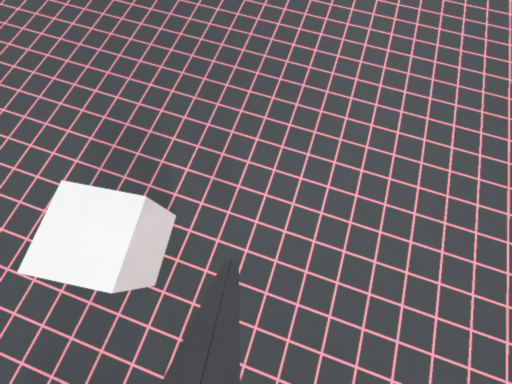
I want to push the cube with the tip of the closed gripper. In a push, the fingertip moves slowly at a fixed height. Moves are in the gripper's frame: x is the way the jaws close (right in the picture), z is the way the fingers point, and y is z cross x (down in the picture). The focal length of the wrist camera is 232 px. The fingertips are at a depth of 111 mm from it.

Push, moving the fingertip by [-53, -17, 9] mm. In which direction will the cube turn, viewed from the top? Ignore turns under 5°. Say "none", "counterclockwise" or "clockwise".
counterclockwise

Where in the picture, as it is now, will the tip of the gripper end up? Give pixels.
[128, 222]

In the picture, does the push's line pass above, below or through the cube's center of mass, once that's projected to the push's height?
Above it

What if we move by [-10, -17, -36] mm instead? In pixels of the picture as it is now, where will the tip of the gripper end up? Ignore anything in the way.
[188, 265]

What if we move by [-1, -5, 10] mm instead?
[232, 244]

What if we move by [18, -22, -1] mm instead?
[271, 219]
